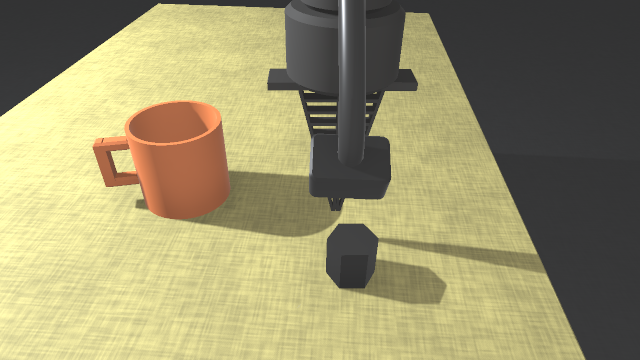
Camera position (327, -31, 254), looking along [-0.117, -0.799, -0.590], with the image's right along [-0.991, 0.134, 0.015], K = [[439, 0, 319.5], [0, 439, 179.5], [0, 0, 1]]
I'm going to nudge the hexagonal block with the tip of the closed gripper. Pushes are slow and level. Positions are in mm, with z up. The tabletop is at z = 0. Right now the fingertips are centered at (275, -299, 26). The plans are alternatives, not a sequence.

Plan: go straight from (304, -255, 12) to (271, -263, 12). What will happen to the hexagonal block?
It slides, and turns clockwise by about 40° (seen from above).

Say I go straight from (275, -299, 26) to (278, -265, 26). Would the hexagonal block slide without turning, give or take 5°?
No.

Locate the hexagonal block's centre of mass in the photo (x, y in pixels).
(351, 255)

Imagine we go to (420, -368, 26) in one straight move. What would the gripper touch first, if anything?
The mug

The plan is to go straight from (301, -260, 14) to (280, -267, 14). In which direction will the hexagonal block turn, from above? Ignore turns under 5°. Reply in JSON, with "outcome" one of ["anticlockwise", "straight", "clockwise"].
{"outcome": "clockwise"}

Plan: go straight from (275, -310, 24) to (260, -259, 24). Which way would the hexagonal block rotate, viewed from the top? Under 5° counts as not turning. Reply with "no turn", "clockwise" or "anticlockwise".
clockwise

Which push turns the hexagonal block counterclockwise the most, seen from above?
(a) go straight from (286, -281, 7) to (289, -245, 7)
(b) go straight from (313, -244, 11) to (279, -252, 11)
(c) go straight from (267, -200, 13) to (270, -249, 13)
(a)
